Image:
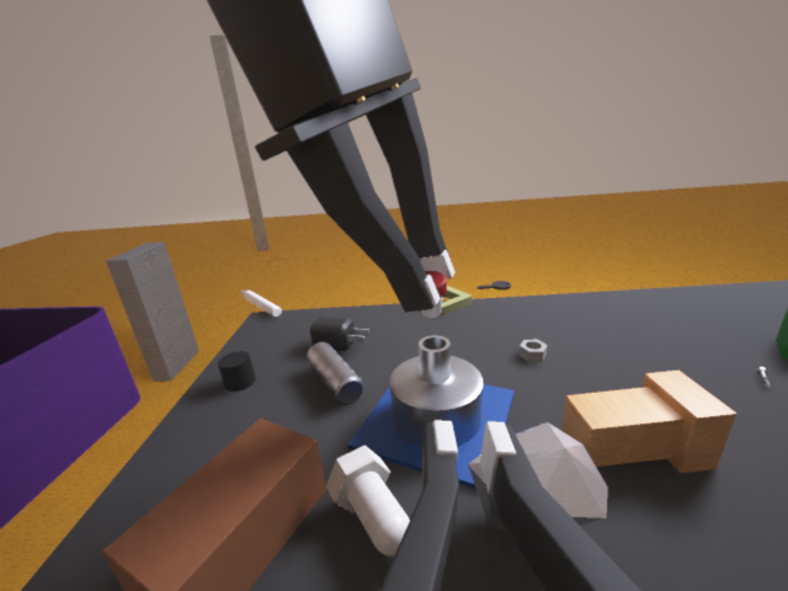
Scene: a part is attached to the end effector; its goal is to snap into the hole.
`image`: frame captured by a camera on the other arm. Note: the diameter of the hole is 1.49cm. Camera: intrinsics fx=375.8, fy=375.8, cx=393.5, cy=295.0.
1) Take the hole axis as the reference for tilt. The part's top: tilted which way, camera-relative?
Toward the camera.
